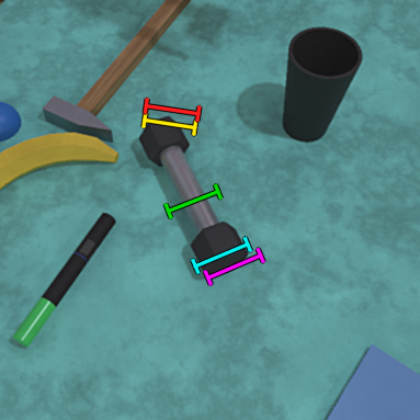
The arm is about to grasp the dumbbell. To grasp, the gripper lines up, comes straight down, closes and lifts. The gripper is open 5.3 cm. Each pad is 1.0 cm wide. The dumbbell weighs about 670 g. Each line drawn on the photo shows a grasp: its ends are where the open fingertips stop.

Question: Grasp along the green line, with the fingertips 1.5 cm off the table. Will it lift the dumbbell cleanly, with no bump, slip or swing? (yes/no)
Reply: yes
